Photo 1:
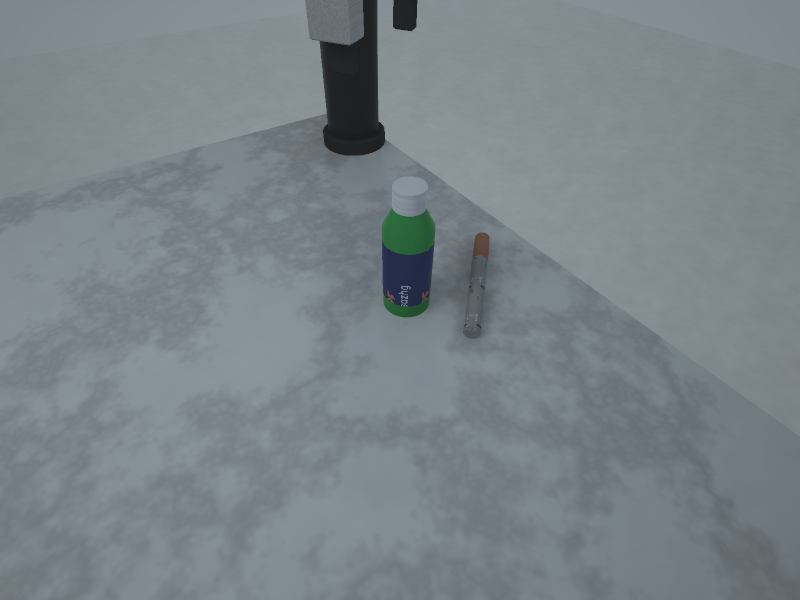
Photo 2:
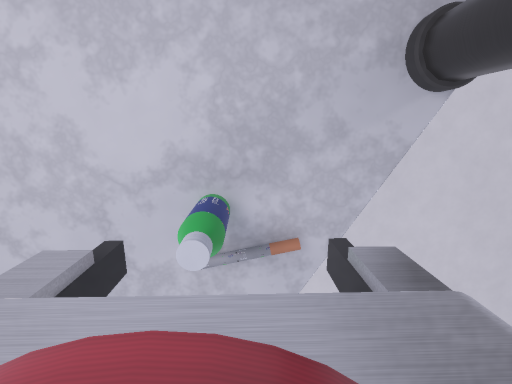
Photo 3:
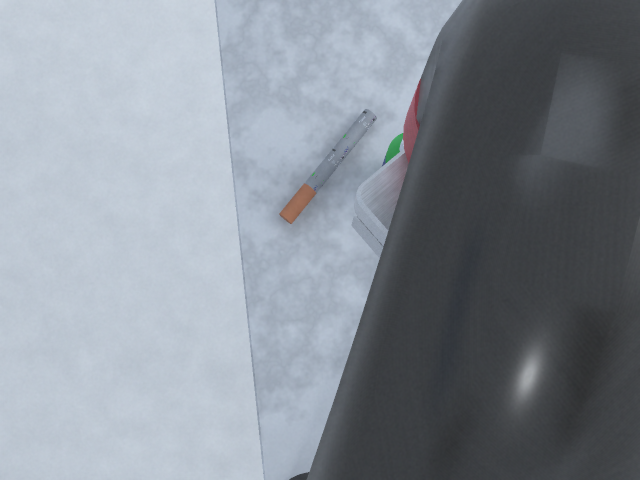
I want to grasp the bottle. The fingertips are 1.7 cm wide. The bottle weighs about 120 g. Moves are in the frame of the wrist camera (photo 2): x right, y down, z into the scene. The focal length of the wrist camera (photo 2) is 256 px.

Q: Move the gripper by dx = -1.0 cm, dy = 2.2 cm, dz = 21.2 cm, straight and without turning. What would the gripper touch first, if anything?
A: The bottle

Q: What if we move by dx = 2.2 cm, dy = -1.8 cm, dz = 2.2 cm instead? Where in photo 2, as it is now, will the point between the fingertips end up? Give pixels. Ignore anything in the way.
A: (271, 213)

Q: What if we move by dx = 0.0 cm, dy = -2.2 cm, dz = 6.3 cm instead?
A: (237, 203)

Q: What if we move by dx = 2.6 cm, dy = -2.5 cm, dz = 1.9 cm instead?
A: (277, 201)

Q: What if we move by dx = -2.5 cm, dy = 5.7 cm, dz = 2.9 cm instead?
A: (190, 338)

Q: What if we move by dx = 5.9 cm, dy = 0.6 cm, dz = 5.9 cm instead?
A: (319, 242)

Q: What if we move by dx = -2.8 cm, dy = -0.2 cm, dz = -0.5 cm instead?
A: (165, 251)

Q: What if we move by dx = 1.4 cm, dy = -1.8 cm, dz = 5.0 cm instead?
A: (256, 209)

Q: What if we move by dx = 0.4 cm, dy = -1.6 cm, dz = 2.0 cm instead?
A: (238, 218)
